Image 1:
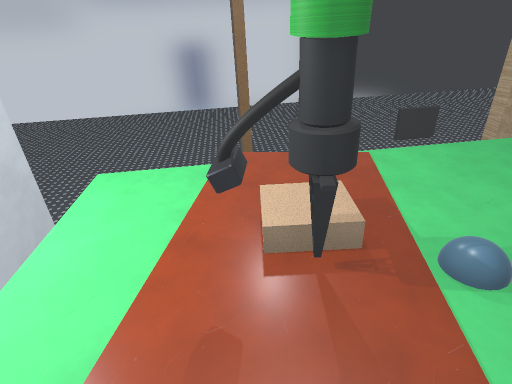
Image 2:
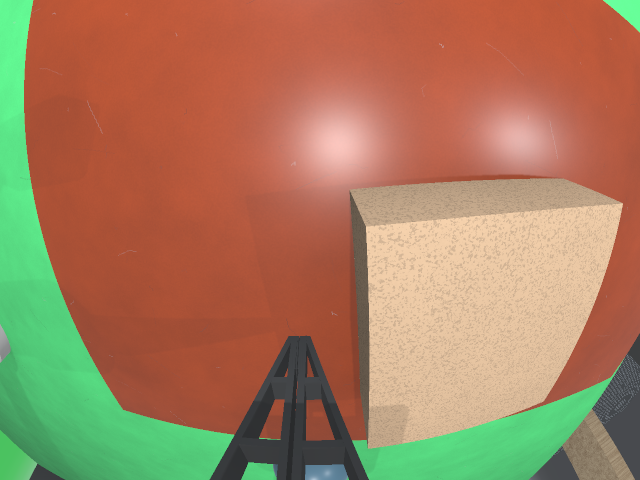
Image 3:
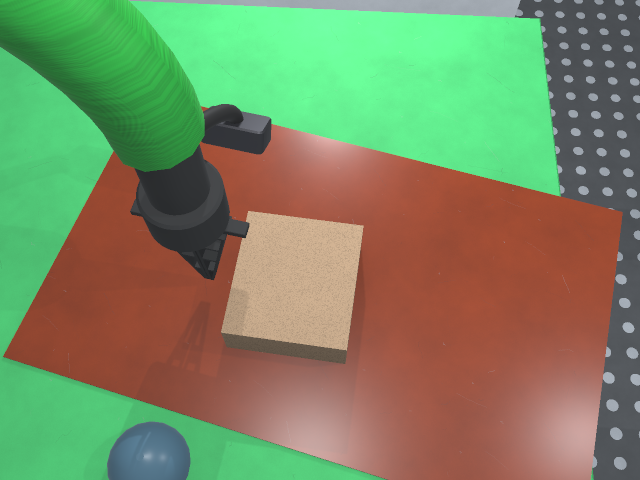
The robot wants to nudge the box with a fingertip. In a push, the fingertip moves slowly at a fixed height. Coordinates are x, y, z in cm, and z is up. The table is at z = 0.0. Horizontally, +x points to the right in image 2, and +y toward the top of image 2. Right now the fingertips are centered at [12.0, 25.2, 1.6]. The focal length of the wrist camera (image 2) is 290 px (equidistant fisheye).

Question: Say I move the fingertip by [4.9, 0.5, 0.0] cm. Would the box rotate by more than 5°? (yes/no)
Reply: no

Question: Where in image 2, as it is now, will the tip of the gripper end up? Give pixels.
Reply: [410, 331]
